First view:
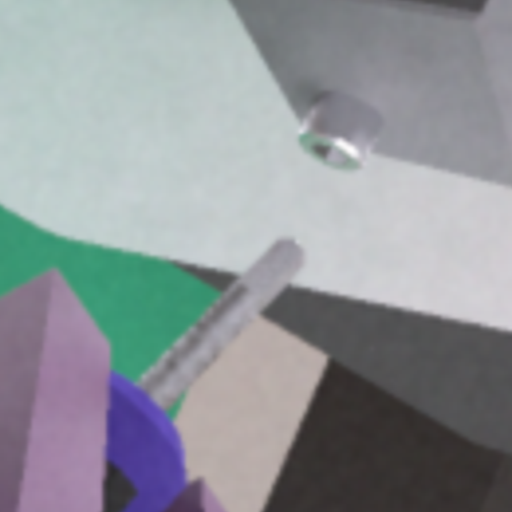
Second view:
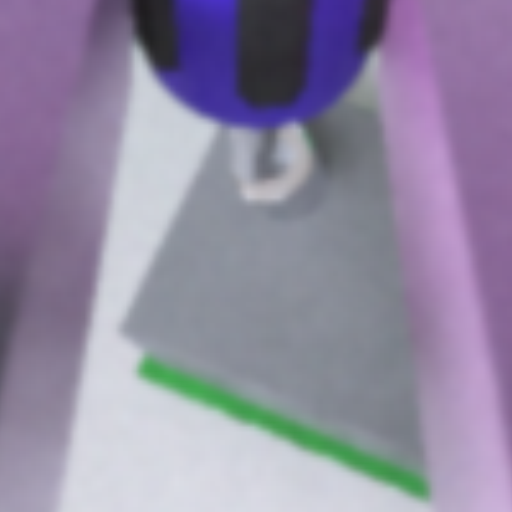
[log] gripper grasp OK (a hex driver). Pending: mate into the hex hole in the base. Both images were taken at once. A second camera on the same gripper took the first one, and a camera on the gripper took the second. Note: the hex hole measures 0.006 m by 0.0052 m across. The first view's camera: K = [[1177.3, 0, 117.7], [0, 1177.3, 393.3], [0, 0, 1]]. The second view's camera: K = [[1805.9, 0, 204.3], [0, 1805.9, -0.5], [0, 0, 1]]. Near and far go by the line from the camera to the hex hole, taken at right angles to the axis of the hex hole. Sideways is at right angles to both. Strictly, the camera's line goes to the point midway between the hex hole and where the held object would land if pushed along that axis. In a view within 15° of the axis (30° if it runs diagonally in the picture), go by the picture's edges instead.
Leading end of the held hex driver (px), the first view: (293, 249)
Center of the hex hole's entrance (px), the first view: (329, 154)
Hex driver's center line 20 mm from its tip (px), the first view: (197, 349)
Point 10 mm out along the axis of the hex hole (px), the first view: (299, 215)
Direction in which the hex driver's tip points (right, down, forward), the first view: [0.66, -0.68, 0.33]
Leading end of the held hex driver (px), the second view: (253, 163)
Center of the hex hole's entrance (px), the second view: (271, 159)
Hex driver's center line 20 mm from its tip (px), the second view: (255, 86)
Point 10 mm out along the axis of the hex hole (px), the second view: (240, 125)
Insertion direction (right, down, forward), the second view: [0.38, 0.46, 0.80]
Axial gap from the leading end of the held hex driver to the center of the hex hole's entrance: 17.8 mm
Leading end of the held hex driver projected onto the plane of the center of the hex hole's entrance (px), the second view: (308, 223)
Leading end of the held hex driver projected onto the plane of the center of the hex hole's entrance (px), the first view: (350, 134)
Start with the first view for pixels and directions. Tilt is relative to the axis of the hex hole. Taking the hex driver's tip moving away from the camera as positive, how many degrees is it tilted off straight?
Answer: 15°
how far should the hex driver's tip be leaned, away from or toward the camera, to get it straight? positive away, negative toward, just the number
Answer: -15°
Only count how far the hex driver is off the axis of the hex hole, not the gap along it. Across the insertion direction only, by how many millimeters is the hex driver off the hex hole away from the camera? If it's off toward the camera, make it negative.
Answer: -9.7 mm
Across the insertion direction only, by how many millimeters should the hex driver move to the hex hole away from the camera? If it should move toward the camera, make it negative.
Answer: +9.7 mm
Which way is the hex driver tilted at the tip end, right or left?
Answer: Right
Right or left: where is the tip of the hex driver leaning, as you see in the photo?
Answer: right
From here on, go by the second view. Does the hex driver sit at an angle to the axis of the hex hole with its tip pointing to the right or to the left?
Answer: Left
